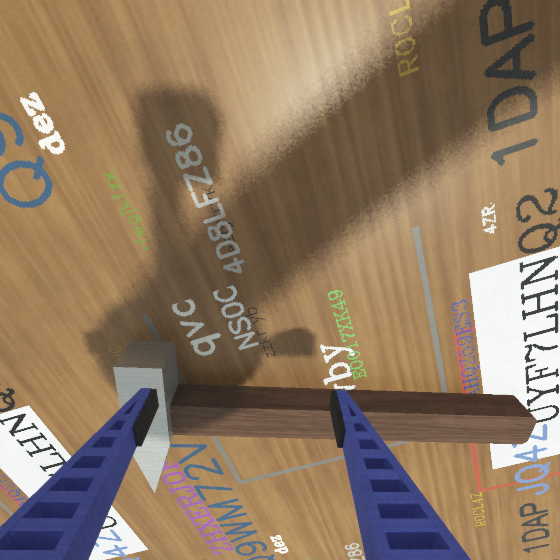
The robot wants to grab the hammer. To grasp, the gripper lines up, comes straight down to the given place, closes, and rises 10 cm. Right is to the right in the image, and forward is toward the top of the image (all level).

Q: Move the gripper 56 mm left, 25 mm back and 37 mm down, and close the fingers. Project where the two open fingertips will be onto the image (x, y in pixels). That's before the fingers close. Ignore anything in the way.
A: [81, 384] and [212, 386]

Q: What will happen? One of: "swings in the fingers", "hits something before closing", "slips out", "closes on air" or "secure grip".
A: secure grip

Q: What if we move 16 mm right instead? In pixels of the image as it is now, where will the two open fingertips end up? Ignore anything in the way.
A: [199, 396] and [370, 398]

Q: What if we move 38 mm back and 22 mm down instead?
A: [182, 424] and [318, 425]
